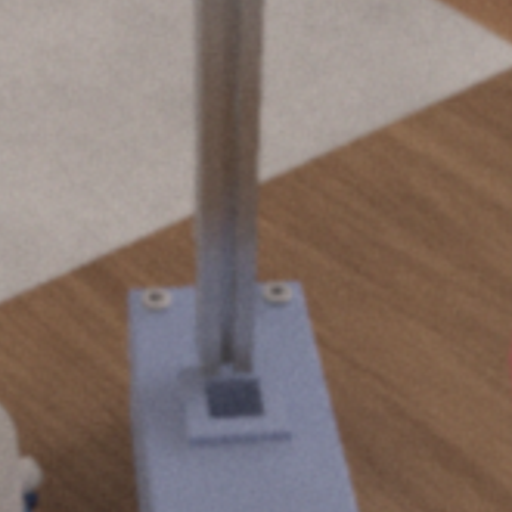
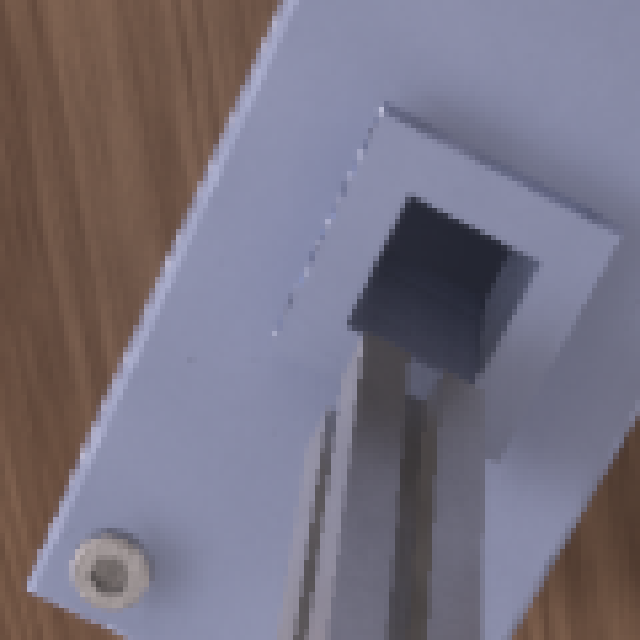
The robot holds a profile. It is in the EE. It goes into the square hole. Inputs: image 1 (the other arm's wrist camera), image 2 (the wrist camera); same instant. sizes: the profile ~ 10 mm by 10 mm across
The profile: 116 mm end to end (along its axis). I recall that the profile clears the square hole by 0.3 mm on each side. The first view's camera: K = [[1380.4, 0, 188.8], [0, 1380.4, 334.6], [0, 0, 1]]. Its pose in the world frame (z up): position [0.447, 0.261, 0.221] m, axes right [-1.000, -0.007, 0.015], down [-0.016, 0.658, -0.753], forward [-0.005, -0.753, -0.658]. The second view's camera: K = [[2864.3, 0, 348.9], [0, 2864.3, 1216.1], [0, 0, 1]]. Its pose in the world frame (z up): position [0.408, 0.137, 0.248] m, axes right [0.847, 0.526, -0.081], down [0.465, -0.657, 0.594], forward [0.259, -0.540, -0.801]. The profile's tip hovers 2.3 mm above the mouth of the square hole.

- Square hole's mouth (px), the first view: (234, 398)
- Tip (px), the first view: (223, 357)
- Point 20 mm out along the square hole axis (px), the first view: (238, 318)
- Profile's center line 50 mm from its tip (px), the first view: (226, 143)
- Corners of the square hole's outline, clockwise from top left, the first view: (203, 380), (258, 377), (265, 416), (209, 419)
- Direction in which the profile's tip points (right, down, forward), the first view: [0.01, 0.73, 0.68]
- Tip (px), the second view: (395, 420)
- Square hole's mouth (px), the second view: (442, 294)
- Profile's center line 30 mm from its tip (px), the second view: (381, 583)
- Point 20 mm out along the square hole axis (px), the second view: (425, 393)
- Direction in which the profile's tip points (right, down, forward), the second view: [0.05, -0.58, 0.81]
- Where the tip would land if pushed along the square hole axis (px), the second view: (397, 408)
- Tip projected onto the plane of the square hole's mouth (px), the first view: (223, 365)

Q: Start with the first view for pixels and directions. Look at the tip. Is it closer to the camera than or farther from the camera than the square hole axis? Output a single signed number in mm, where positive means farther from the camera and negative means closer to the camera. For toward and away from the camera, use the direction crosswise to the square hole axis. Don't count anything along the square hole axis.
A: 9

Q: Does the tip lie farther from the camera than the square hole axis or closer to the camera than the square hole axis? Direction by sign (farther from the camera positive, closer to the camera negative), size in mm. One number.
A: 9

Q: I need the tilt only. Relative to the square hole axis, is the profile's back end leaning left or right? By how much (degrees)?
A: Left, 1°

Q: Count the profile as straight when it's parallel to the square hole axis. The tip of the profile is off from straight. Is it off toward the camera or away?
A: away

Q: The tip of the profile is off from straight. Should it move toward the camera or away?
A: toward
